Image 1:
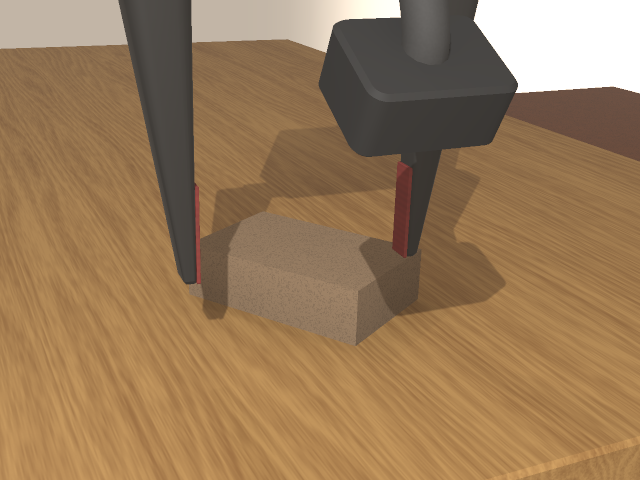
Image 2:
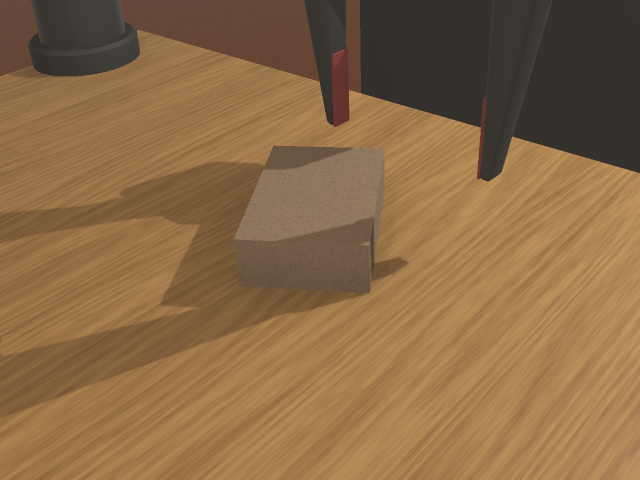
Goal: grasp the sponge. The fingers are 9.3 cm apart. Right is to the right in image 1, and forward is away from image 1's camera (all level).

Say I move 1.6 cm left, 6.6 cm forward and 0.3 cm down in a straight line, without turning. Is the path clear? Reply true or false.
true
